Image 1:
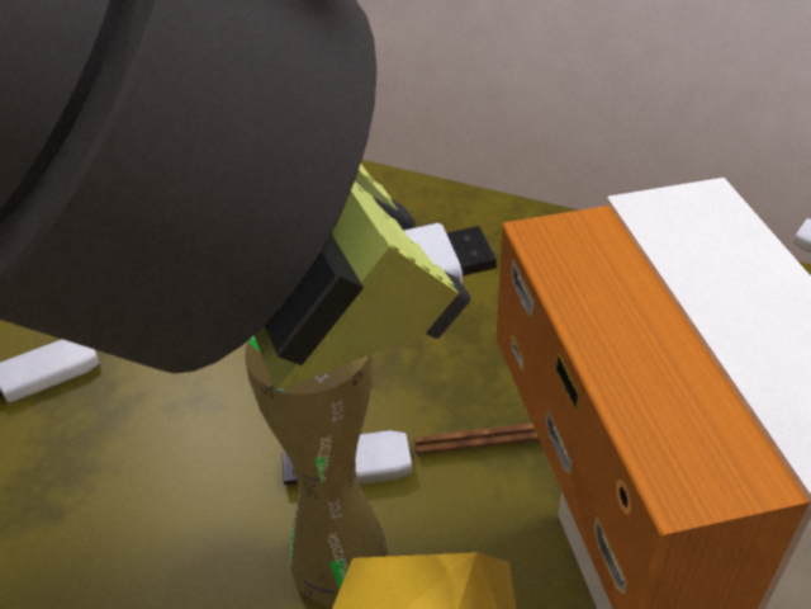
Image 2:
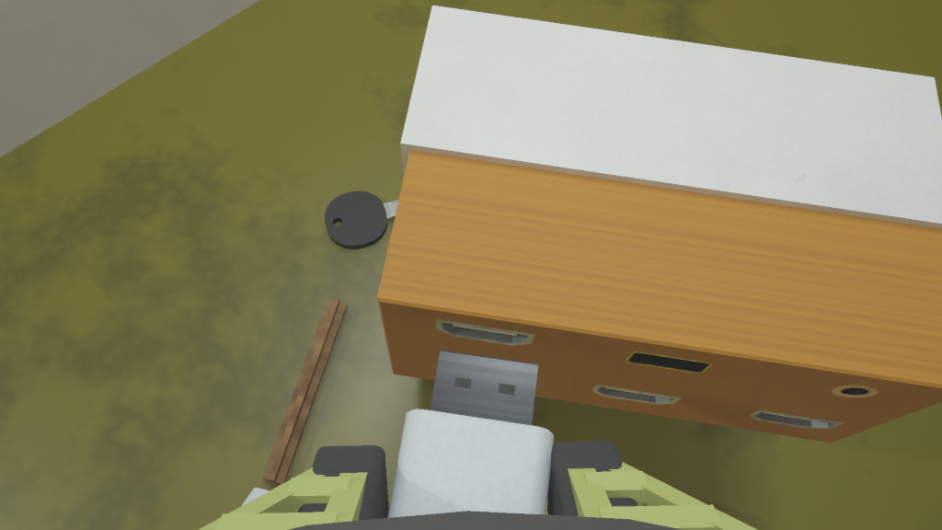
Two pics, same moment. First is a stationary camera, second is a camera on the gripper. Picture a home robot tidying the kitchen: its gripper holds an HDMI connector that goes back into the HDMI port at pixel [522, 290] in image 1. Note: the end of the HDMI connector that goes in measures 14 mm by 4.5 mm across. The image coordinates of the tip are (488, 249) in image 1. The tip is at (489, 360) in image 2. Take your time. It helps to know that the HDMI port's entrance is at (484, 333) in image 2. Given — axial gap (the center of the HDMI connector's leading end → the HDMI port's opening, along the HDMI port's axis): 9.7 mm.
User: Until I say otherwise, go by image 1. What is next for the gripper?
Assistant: Tilt the HDMI connector's back end 3 degrees toward the top of the picture and 3 degrees nearer to the camera, pivoting on its tip. Roll it 3 degrees clockwise, as seen from its back end. Move the HDMI connector 11.3 mm toward the bottom of the picture and 11.7 mm further from the camera. Then slide it straight in.
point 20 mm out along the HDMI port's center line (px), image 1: (445, 304)
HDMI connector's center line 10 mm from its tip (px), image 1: (447, 258)
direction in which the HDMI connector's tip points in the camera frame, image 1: [0.97, -0.22, 0.10]
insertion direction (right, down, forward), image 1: [0.97, -0.17, 0.14]
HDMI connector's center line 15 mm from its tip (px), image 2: (473, 466)
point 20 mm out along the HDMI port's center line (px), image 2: (466, 451)
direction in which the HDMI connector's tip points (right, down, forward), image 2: [0.15, -0.92, 0.36]
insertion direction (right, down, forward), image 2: [0.15, -0.89, 0.42]
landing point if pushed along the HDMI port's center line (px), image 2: (497, 298)
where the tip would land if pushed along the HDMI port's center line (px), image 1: (527, 242)
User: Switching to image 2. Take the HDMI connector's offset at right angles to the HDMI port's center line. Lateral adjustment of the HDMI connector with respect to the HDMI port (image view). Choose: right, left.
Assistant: Left
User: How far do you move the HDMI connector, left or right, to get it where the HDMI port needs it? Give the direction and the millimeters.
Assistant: 1.4 mm left
